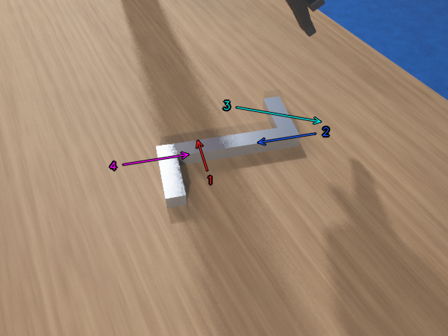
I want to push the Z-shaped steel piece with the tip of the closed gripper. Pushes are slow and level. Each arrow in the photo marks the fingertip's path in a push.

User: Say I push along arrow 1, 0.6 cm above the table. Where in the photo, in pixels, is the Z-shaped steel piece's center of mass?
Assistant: (228, 146)

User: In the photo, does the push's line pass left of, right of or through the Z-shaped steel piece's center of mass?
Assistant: Left of it

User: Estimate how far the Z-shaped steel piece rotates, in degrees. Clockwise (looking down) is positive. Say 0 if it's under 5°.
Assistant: 21
